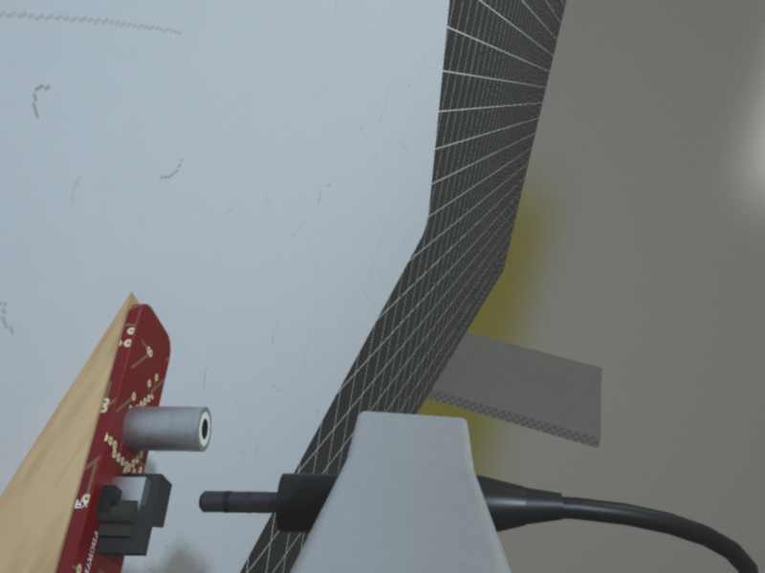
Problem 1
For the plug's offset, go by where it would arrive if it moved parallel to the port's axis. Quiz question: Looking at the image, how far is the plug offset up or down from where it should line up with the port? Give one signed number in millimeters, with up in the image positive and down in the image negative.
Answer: -13.0 mm
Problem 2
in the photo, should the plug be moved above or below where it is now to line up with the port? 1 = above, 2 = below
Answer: 1
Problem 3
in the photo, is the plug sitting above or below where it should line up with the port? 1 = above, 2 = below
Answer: 2
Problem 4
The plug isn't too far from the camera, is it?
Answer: No, it isn't.
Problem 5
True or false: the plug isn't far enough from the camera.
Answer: True
